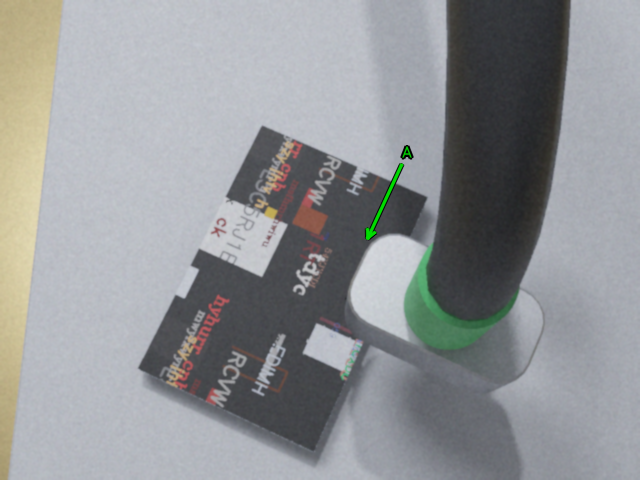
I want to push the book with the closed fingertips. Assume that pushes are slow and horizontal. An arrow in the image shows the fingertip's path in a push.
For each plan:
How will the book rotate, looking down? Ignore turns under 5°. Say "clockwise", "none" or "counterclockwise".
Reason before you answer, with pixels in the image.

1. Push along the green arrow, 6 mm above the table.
Center of mass: (287, 283)
Path: (401, 164) to (367, 238)
Looking along the push, its line passes 38 mm left of the center of mass.
Pushing on the left turns it clockwise.
Answer: clockwise
